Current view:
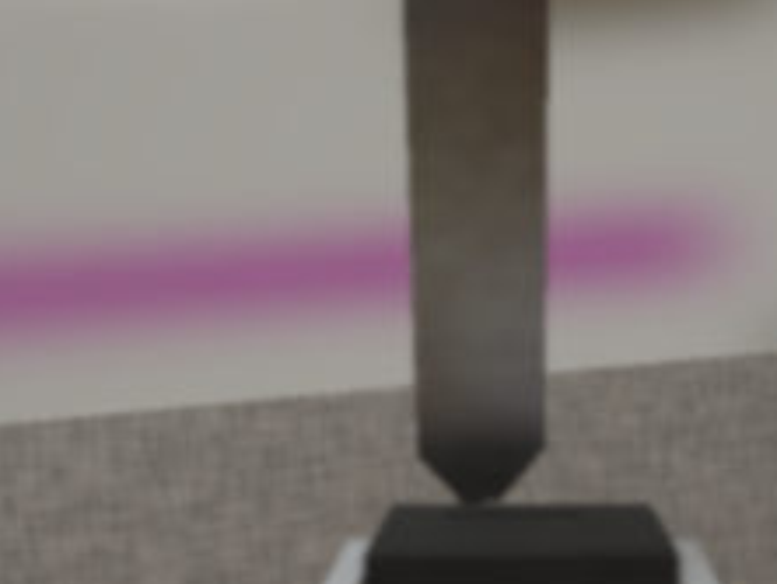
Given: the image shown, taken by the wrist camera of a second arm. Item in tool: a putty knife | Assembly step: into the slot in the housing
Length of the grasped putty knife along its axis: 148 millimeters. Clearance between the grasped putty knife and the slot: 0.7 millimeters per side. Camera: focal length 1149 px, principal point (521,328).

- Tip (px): (481,502)
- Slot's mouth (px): (512,514)
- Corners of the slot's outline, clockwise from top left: (444,512), (580,512), (581,516), (443,516)
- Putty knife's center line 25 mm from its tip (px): (479,336)
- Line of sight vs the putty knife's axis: 62°
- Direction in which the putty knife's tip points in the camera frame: [0.00, 0.94, 0.33]
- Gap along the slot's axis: 2.0 mm
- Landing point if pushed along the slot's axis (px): (481,515)
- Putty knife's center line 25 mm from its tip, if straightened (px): (481,326)

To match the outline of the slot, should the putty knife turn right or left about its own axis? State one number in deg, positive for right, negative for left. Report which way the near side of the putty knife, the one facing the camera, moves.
-10

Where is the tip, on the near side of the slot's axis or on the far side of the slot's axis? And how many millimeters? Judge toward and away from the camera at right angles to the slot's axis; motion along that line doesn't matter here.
Unclear from this view: somewhere between 6.0 mm to the near side and 4.0 mm to the far side. I'd look again from closer, or from another side.

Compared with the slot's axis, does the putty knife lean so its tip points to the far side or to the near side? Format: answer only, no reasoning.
Far side

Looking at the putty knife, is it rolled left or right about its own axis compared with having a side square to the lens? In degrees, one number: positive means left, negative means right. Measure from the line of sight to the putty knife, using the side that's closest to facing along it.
-7

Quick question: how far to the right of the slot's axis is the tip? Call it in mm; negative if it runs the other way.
-4.3

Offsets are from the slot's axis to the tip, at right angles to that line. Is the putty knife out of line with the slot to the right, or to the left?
left
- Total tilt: 17°
